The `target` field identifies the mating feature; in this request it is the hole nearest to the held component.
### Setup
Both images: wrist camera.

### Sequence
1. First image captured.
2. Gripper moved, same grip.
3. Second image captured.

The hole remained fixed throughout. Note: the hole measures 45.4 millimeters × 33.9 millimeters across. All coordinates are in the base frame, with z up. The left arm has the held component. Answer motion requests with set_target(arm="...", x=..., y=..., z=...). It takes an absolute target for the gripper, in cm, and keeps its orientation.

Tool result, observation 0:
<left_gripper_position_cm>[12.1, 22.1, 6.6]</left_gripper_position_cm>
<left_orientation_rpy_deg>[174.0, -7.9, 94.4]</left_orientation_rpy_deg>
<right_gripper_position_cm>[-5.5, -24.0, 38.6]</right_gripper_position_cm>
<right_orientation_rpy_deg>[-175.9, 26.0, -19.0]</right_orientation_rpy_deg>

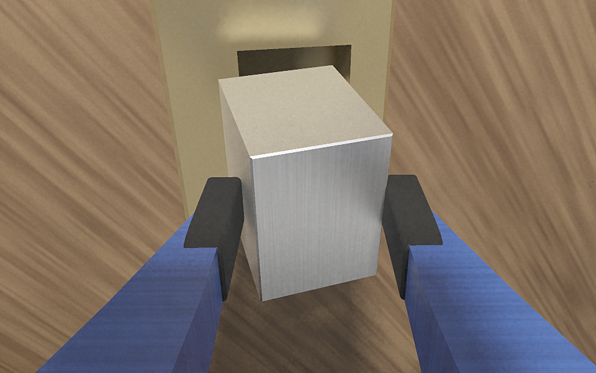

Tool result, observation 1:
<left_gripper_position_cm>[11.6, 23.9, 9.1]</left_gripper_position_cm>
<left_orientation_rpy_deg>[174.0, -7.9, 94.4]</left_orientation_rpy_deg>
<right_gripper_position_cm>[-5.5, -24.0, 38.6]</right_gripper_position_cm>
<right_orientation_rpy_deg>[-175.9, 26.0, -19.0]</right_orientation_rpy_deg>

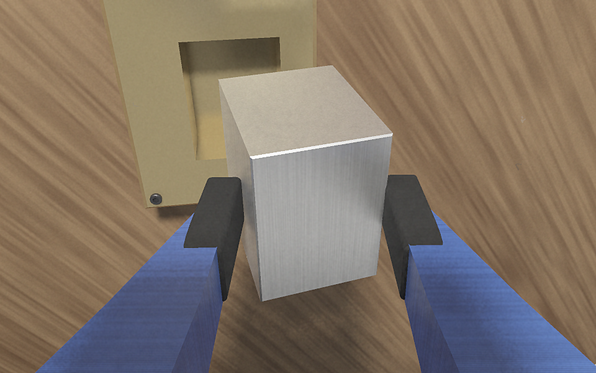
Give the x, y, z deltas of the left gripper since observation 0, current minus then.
[-0.5, 1.8, 2.5]
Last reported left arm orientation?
[174.0, -7.9, 94.4]
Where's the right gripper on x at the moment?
-5.5 cm
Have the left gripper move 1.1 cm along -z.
set_target(arm="left", x=11.6, y=23.9, z=8.0)
